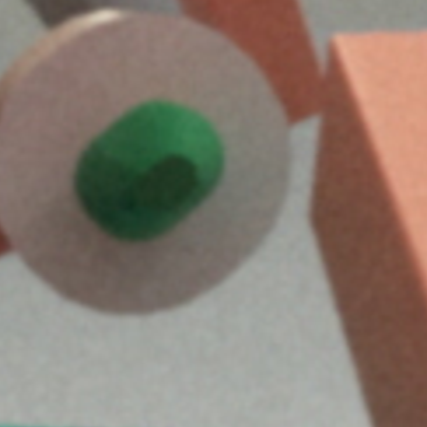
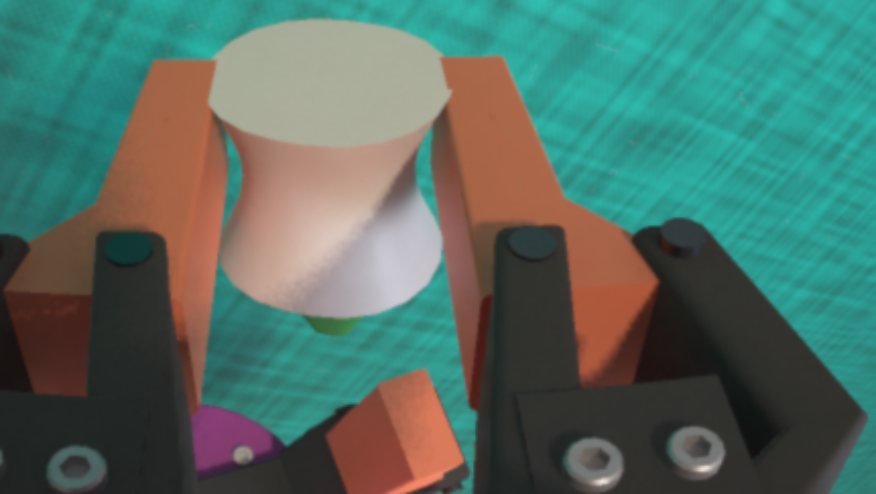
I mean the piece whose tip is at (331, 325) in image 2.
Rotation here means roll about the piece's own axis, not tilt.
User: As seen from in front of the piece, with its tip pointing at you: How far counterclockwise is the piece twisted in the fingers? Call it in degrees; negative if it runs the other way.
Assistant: 17
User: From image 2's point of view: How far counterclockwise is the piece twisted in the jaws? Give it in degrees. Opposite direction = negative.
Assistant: -17
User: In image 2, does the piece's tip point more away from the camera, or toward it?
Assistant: Away
